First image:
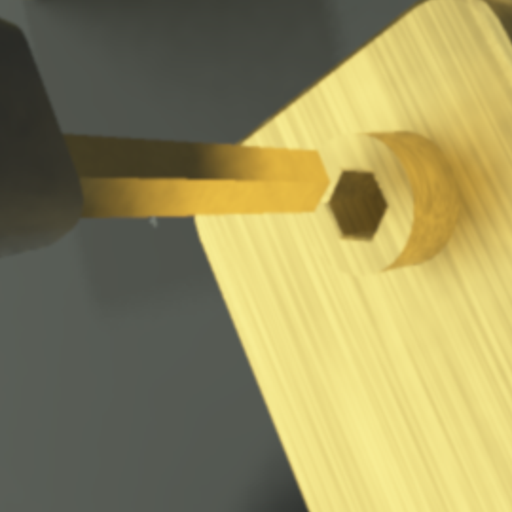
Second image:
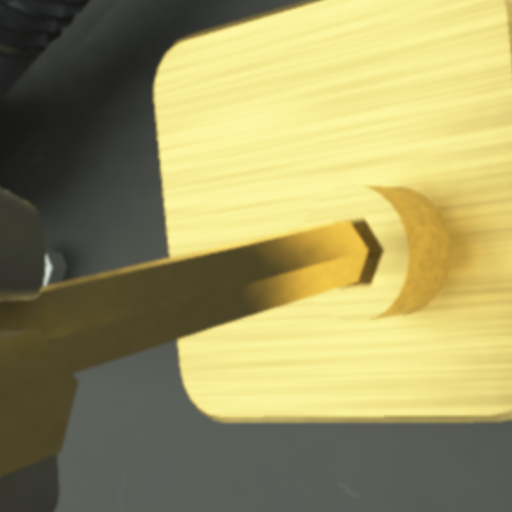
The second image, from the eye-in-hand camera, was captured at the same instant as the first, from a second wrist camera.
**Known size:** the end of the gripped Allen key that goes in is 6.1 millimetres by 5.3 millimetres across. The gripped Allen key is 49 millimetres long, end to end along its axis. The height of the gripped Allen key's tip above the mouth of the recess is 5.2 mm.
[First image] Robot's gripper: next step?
Swing the gripped Allen key's tail end 4° toward the bottom of the picture and 6° away from the viewer, pivoting on its tip. Shift the gripped Allen key 3 mm toward the bottom of the picture and 1 mm toward the viewer. Then slide it straight in.
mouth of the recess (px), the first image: (355, 204)
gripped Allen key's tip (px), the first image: (303, 180)
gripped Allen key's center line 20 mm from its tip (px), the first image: (138, 176)
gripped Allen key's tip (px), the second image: (341, 251)
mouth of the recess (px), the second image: (351, 253)
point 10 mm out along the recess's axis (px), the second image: (281, 258)
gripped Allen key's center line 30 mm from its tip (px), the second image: (64, 327)
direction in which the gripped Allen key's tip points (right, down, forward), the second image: [0.52, -0.17, 0.84]
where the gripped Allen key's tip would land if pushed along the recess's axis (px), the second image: (376, 249)
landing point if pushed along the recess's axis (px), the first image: (341, 176)

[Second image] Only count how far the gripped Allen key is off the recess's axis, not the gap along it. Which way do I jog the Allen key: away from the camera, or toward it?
away
